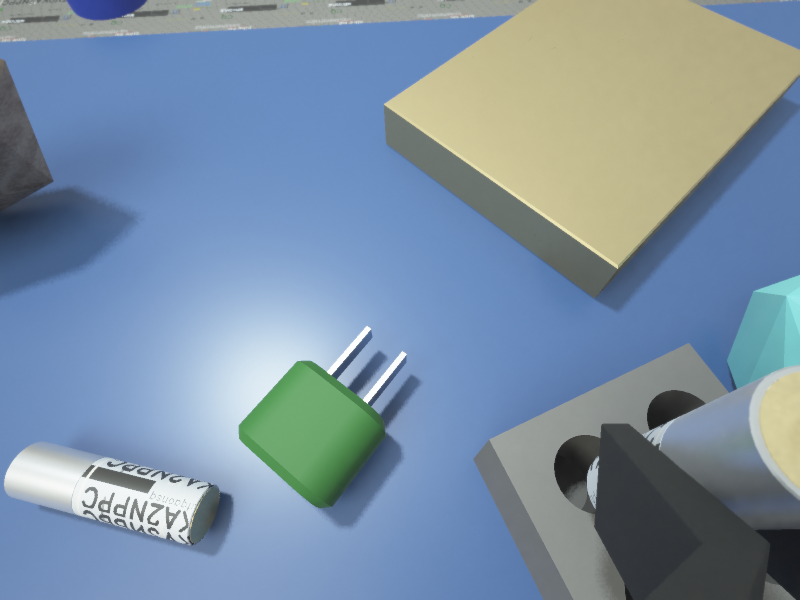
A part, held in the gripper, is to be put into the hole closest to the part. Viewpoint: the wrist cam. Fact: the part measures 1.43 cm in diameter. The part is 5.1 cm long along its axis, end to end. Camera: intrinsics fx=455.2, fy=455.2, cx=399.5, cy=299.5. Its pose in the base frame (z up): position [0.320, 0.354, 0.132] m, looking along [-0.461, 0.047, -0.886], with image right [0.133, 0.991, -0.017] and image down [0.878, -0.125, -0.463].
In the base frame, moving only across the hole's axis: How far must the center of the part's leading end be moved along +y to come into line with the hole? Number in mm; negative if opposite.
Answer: -1
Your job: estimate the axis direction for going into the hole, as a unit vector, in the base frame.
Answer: [0.00, 0.00, -1.00]
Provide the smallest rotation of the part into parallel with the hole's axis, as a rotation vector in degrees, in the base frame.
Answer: [-2, 0, 0]
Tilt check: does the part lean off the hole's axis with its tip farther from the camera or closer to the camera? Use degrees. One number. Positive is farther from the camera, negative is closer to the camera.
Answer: +2
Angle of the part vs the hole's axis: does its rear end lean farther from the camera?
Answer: no
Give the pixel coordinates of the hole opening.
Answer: (592, 473)
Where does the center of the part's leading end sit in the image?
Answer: (625, 489)
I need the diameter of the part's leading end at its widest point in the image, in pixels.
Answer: 89
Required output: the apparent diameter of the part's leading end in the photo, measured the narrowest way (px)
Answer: 71
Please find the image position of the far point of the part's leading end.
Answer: (660, 479)
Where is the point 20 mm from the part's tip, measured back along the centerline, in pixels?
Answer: (677, 477)
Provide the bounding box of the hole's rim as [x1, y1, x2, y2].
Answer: [554, 434, 630, 514]
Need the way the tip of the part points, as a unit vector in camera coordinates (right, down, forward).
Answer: [0.05, 0.46, 0.89]
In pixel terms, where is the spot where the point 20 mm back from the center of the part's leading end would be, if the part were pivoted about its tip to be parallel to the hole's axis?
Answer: (682, 477)
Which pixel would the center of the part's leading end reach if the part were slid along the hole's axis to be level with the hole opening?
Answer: (603, 494)
